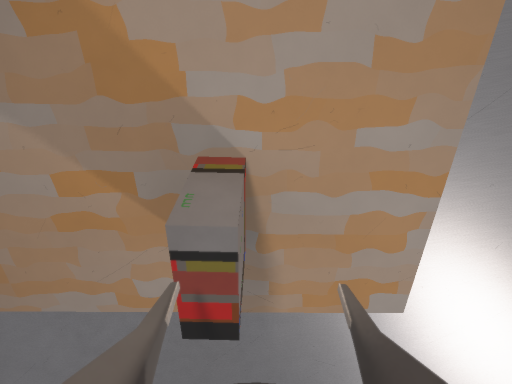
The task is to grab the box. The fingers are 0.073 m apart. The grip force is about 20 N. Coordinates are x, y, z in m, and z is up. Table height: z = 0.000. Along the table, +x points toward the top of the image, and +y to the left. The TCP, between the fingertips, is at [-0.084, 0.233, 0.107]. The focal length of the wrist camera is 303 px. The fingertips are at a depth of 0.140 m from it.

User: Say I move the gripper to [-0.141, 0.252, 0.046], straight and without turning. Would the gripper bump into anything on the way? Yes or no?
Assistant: Yes

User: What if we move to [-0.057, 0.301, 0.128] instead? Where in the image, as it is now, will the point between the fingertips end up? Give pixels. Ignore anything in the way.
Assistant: [69, 273]

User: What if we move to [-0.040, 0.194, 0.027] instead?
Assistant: [323, 138]

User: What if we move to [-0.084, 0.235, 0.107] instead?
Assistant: [254, 285]

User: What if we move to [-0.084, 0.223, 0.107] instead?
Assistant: [281, 285]

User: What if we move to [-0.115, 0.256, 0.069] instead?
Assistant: [222, 275]

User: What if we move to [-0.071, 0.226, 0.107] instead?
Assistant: [276, 263]

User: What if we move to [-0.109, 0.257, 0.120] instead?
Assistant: [207, 346]
